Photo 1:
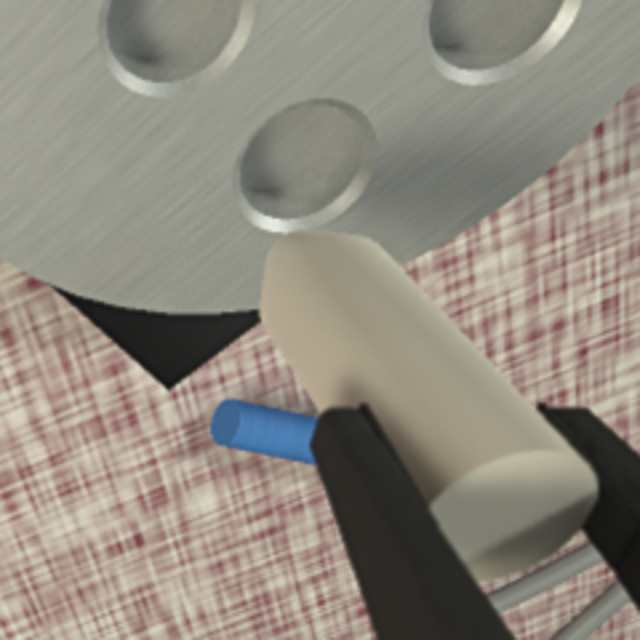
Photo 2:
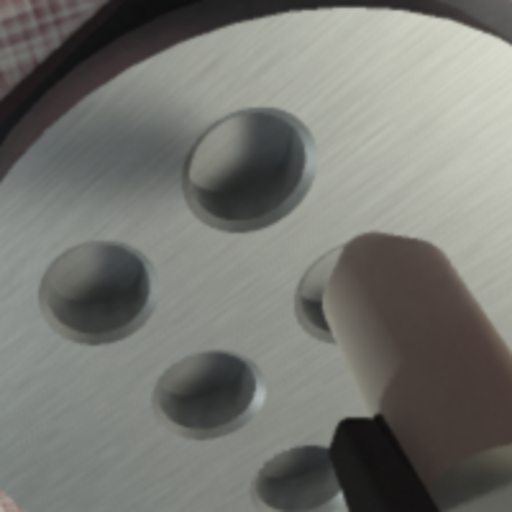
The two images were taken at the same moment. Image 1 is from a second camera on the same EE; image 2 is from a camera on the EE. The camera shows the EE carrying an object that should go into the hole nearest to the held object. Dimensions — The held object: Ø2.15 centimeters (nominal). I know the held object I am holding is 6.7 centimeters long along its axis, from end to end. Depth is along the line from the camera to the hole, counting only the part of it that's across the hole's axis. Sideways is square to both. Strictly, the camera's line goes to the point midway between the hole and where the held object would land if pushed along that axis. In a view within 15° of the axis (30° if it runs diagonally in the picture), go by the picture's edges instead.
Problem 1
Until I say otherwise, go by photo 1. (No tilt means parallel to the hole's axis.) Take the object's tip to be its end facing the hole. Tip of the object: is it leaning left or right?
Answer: Left.
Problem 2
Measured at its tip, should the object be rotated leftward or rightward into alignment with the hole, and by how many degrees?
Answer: Rightward, 1.9°
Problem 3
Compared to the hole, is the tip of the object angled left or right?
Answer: Left.
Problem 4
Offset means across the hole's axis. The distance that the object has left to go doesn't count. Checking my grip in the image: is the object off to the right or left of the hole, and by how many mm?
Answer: Left, 10.2 mm
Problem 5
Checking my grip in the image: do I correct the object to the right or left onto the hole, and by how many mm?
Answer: Right, 10.2 mm
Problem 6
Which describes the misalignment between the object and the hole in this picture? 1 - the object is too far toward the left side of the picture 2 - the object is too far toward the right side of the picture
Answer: 1
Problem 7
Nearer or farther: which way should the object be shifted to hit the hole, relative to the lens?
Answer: Farther
